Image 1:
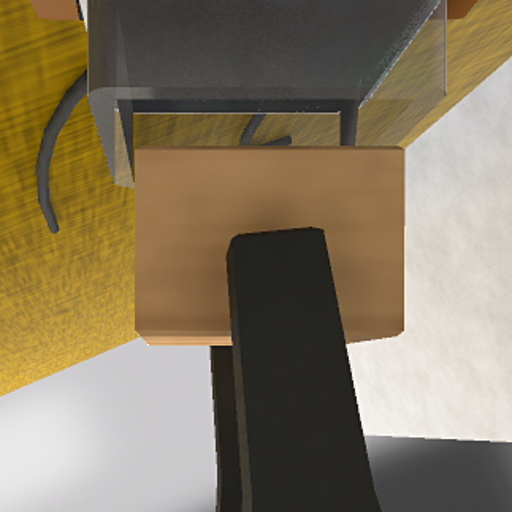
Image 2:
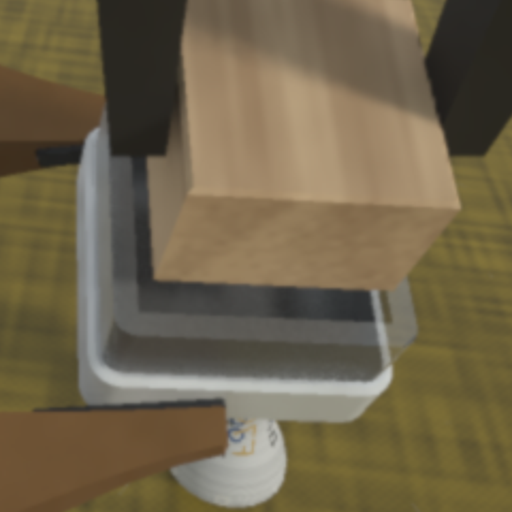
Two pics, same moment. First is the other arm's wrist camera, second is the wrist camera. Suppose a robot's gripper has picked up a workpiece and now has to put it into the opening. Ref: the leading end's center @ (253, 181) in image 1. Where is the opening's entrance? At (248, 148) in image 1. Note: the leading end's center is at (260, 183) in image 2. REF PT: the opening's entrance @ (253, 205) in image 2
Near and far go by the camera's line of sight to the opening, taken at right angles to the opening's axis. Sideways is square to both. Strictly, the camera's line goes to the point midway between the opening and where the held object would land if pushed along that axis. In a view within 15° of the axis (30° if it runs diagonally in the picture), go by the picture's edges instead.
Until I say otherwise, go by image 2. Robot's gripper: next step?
It's lined up and straight, so slide it straight in.
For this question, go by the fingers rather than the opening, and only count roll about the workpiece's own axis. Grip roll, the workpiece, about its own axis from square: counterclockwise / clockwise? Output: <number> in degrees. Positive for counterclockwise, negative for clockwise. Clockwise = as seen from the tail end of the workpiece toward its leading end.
0
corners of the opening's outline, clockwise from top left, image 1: (116, 98), (414, 98), (339, 182), (133, 182)
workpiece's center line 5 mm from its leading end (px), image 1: (253, 220)
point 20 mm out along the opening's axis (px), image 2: (297, 117)
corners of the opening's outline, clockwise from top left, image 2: (128, 99), (353, 113), (392, 323), (138, 312)
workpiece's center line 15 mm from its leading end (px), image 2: (294, 116)
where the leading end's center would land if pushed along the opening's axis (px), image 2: (252, 201)
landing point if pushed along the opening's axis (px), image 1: (253, 147)
